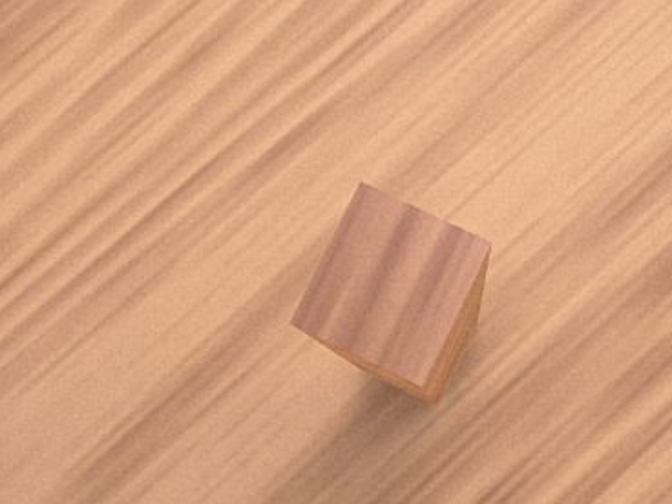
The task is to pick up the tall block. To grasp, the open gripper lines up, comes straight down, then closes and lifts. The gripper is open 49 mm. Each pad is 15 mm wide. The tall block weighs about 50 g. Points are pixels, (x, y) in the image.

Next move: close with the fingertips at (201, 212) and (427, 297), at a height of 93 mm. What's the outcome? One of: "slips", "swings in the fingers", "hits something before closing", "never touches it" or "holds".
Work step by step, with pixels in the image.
Way in: a finger hits the tall block at (483, 251).
Answer: hits something before closing
